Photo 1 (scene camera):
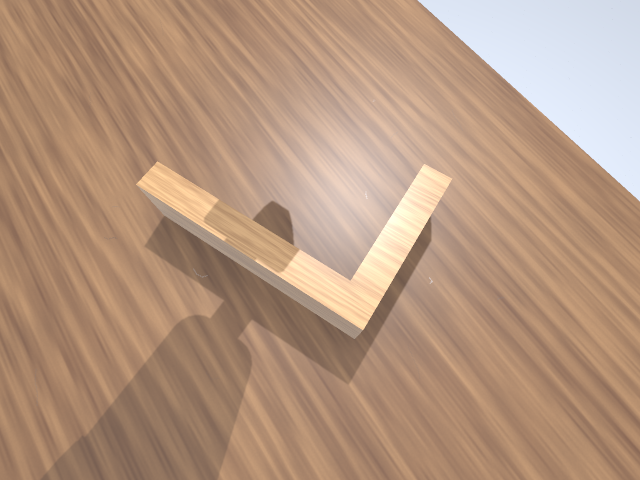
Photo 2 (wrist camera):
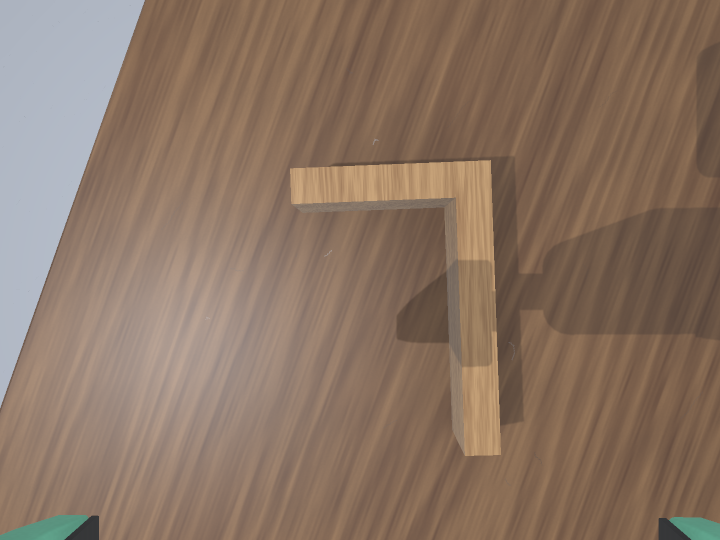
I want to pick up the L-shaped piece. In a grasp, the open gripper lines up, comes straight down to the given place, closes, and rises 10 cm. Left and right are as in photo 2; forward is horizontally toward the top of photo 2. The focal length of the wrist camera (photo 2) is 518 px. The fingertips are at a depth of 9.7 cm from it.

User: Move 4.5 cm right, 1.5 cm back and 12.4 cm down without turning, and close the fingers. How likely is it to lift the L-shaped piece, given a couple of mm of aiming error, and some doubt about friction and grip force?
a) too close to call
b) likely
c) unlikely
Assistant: b

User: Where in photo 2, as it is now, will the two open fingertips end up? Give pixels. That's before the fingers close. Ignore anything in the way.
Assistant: [358, 422] and [604, 422]

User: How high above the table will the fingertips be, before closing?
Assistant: 2.0 cm
